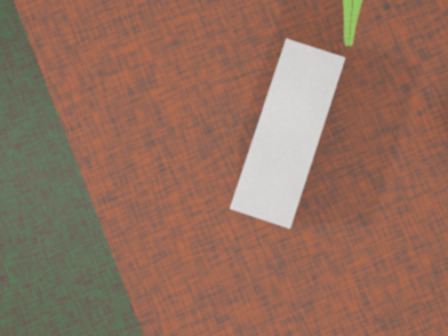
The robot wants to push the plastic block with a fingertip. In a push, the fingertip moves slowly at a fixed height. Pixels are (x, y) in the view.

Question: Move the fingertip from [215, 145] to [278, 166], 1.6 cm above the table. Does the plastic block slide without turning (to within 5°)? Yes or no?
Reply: No
